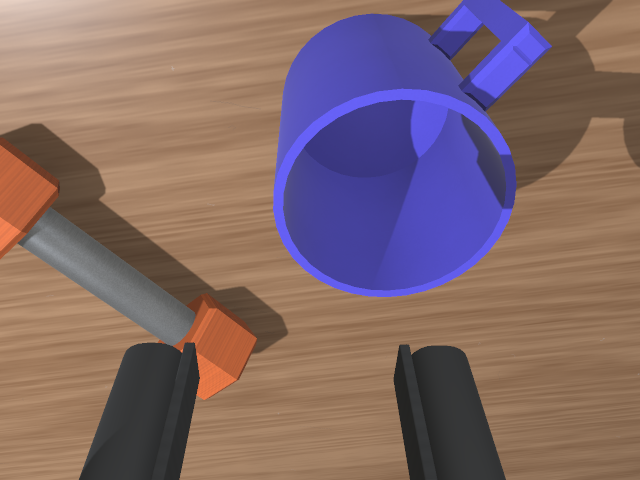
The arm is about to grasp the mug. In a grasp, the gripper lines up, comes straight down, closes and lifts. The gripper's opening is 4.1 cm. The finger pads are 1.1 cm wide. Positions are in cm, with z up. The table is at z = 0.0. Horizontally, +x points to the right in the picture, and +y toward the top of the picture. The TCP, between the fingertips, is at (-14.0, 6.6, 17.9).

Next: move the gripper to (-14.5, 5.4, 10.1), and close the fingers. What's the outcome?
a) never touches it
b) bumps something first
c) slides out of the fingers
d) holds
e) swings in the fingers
a
